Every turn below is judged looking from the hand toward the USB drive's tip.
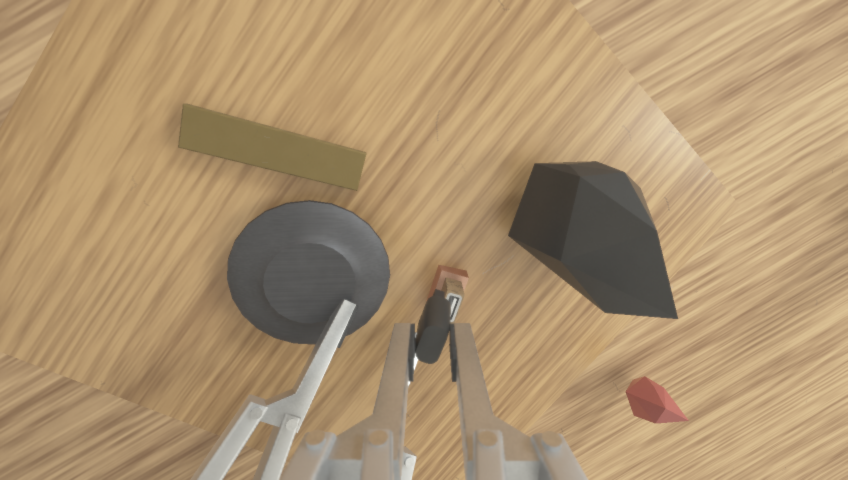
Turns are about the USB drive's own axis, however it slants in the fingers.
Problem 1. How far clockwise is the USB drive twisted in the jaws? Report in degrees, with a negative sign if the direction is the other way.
20
